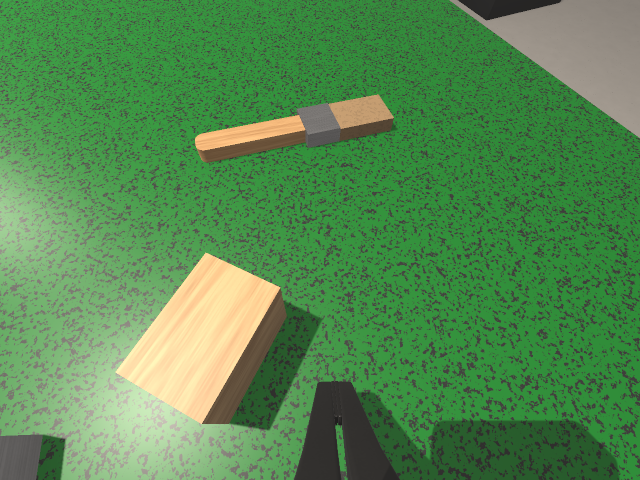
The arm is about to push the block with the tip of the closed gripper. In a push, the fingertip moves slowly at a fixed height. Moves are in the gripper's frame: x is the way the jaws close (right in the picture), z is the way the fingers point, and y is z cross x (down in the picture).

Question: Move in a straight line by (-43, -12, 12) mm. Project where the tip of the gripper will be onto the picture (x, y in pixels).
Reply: (236, 343)

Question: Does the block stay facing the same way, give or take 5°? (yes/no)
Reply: yes

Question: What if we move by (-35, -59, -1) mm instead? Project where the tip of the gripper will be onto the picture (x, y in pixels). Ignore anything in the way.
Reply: (245, 250)

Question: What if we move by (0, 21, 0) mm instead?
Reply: (333, 427)

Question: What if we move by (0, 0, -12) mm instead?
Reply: (336, 406)

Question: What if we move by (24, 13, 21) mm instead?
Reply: (379, 378)
